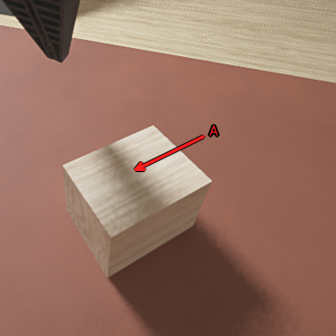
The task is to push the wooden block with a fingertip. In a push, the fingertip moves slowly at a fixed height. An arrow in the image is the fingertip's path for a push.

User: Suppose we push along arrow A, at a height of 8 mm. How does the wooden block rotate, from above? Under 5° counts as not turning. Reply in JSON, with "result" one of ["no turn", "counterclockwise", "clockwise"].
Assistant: {"result": "counterclockwise"}
